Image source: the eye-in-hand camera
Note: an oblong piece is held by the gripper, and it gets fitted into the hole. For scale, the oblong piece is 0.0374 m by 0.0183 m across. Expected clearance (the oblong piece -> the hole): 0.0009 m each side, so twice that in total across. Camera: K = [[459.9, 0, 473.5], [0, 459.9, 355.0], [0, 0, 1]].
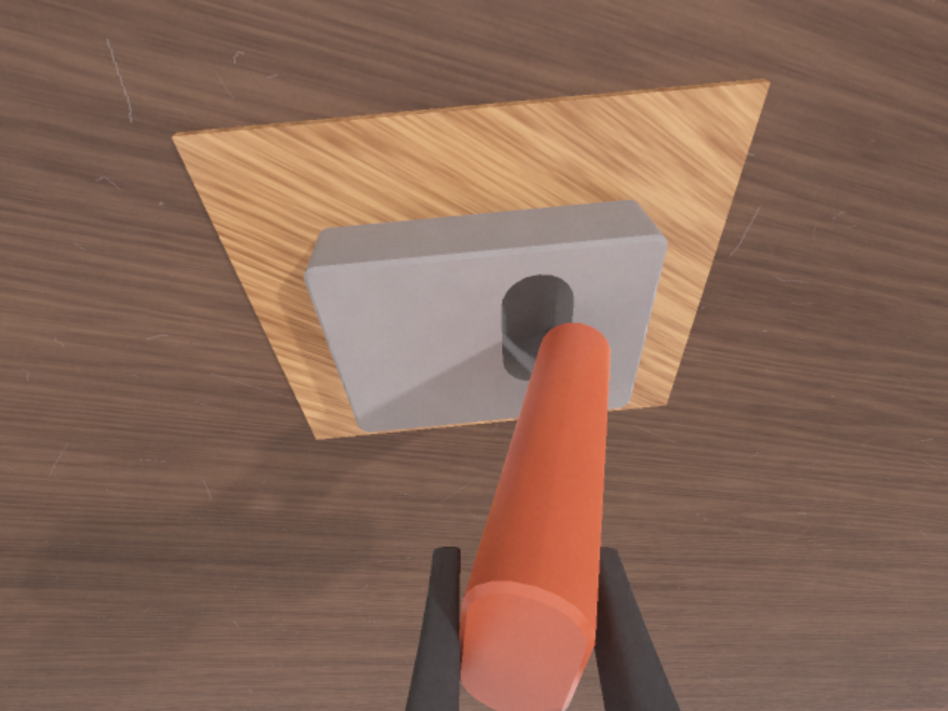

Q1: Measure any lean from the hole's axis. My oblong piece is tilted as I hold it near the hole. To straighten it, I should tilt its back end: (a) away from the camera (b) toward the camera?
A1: a
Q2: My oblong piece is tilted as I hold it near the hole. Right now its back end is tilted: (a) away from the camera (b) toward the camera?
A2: b
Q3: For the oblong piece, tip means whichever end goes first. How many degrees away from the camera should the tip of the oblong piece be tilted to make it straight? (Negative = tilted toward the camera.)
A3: -16°
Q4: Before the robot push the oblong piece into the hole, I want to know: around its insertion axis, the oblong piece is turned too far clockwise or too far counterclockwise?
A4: Too far clockwise
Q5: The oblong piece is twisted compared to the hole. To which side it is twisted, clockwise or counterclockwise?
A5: Clockwise
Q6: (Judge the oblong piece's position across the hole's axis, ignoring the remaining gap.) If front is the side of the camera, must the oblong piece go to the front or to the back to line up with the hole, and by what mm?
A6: To the front, 9 mm.
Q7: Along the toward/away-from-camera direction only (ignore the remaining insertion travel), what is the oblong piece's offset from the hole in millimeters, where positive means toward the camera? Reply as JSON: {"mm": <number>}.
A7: {"mm": -9}
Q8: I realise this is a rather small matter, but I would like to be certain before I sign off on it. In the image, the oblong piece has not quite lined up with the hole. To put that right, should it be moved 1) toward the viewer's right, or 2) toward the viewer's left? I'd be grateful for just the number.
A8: 2
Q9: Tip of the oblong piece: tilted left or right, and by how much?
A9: Right by 16°
